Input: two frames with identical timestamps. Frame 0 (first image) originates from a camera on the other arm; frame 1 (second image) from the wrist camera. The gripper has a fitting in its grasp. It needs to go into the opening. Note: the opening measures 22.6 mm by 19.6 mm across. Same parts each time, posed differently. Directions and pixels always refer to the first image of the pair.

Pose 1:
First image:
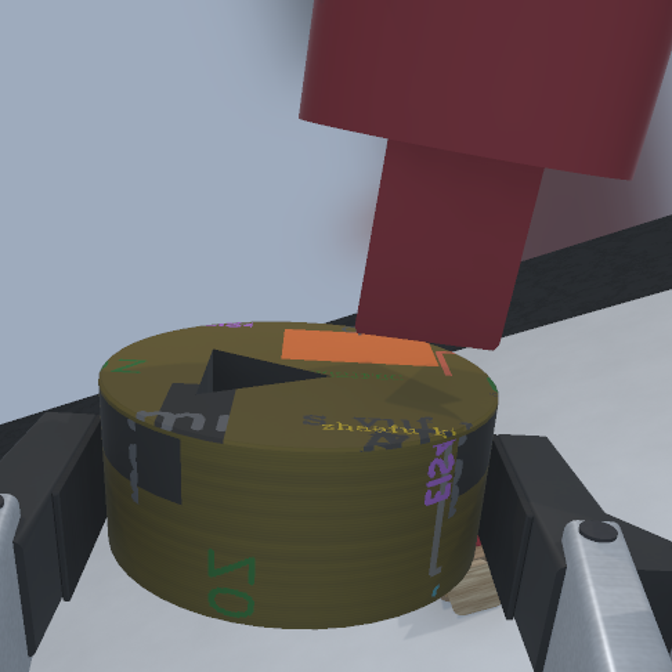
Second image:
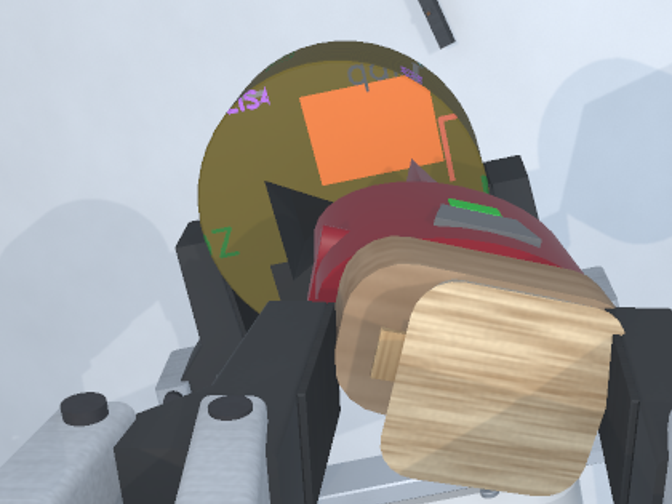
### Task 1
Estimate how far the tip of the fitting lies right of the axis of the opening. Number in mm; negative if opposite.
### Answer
25.5

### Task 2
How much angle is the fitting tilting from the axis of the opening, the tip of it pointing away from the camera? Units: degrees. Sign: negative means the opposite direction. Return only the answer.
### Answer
0

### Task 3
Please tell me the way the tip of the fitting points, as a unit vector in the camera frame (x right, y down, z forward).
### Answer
[-0.15, 0.89, 0.44]

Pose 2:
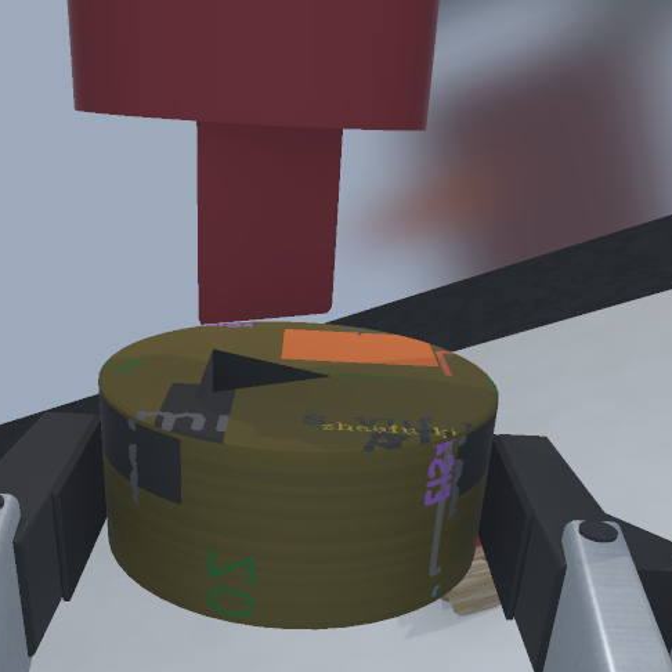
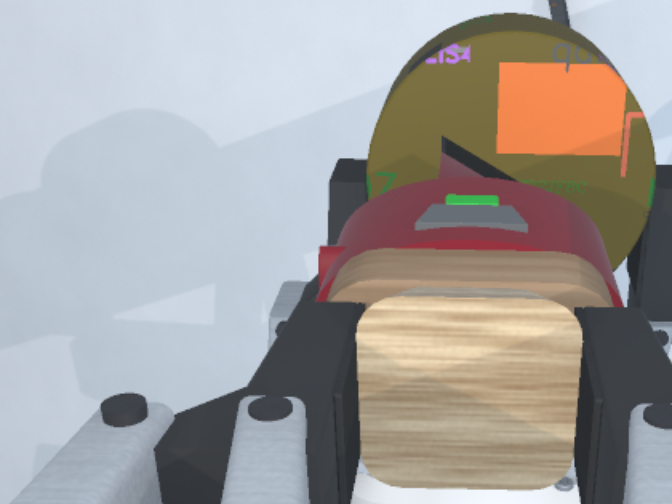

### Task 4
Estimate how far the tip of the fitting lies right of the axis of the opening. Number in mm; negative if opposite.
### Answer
0.0

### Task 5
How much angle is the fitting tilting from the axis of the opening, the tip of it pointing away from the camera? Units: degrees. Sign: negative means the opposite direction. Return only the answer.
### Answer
0

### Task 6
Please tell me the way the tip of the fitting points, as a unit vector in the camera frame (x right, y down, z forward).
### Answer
[-0.05, 0.89, 0.44]

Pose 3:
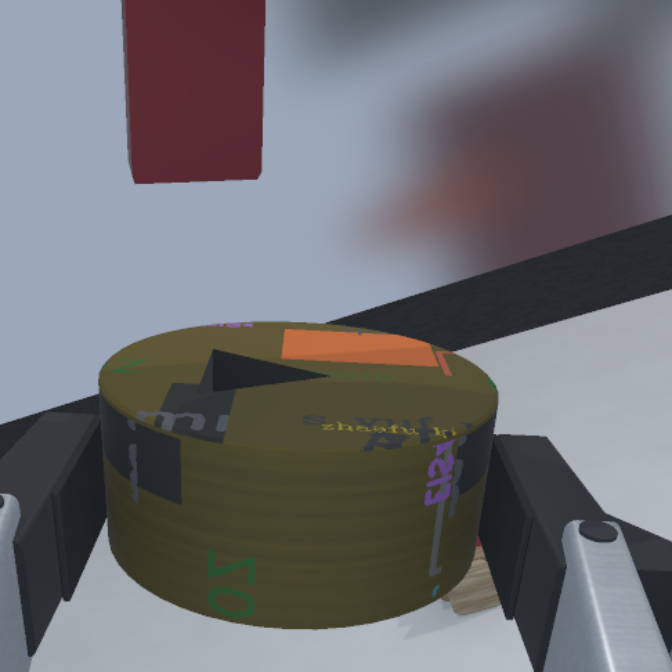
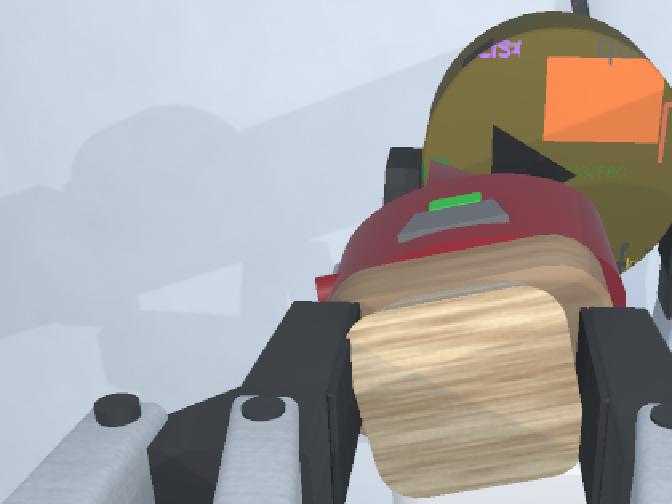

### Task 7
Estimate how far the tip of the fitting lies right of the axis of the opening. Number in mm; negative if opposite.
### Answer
-10.6

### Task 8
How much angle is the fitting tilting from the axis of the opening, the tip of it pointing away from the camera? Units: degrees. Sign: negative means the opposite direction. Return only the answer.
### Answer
0

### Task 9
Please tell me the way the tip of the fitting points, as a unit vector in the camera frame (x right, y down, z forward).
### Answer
[-0.05, 0.89, 0.44]

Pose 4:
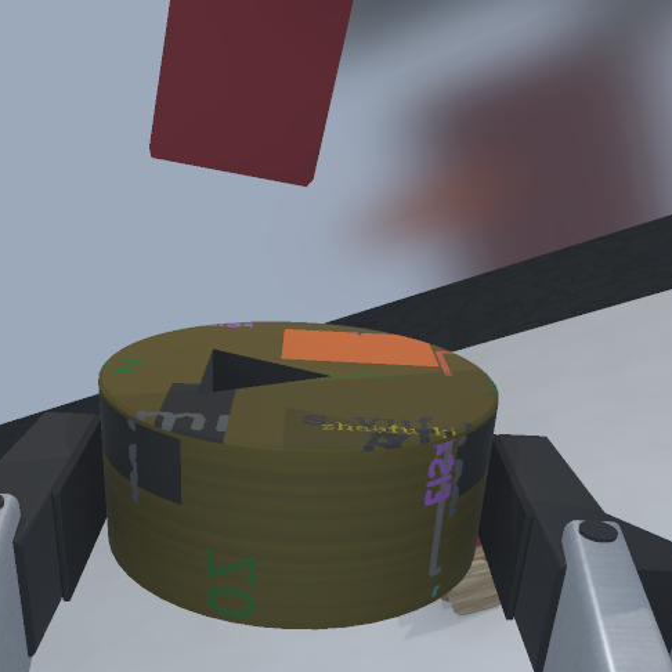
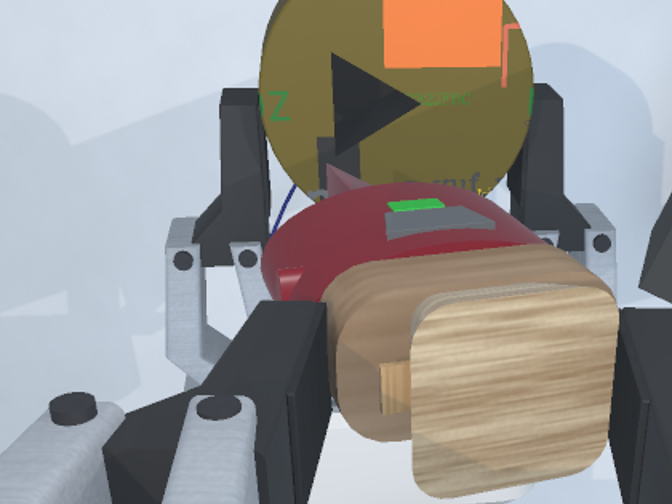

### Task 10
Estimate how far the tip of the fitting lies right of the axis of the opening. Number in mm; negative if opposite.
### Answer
-4.9

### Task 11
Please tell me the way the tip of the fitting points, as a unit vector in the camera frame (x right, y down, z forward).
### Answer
[-0.23, 0.87, 0.43]

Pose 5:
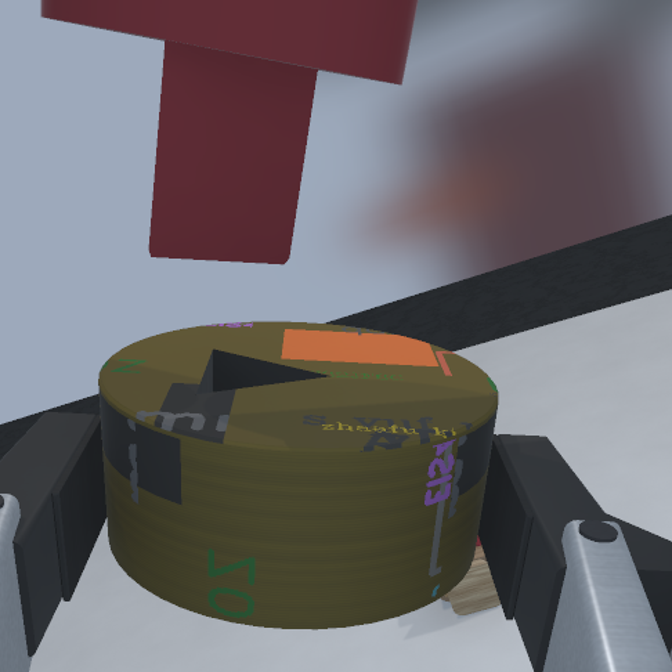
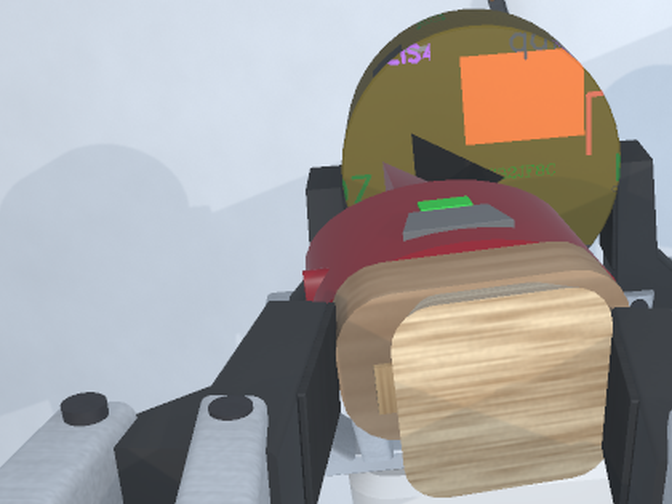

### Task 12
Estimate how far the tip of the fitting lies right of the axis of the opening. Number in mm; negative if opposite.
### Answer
-6.6

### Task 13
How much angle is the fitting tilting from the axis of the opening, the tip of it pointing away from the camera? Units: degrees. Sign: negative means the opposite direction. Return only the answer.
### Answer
1

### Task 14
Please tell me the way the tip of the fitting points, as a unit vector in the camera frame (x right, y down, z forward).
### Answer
[-0.17, 0.88, 0.44]

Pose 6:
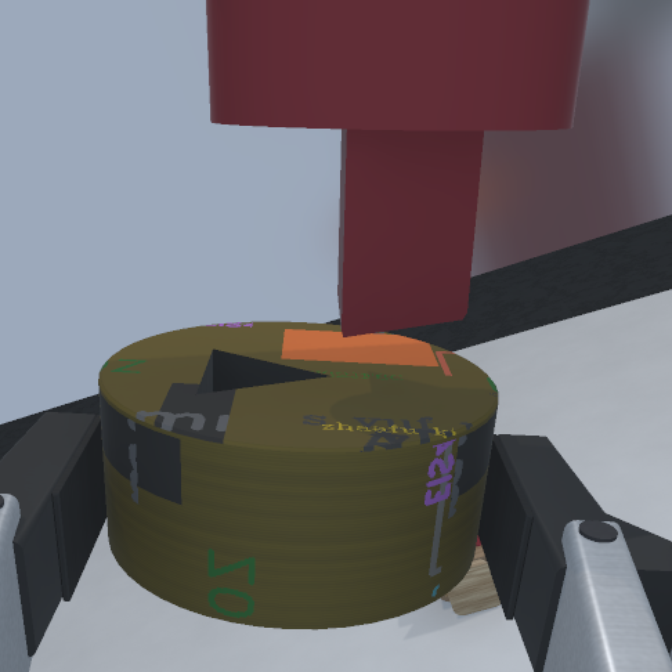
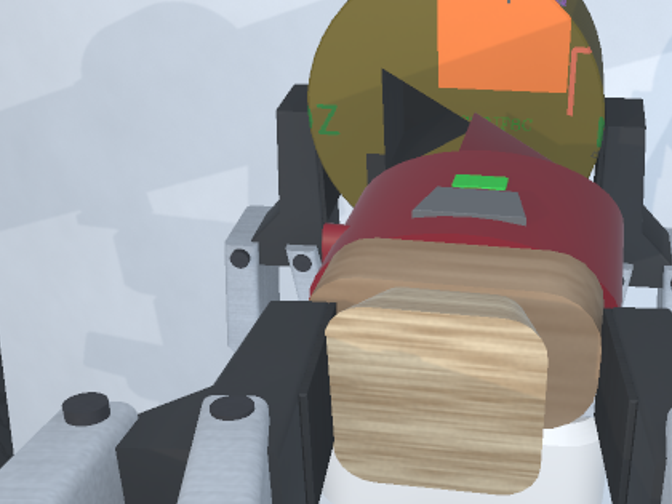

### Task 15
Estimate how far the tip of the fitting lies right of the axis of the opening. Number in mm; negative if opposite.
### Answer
19.6

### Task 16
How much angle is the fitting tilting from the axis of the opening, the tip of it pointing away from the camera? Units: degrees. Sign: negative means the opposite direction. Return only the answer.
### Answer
0

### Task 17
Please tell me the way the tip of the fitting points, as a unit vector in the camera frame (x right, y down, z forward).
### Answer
[-0.01, 0.89, 0.45]
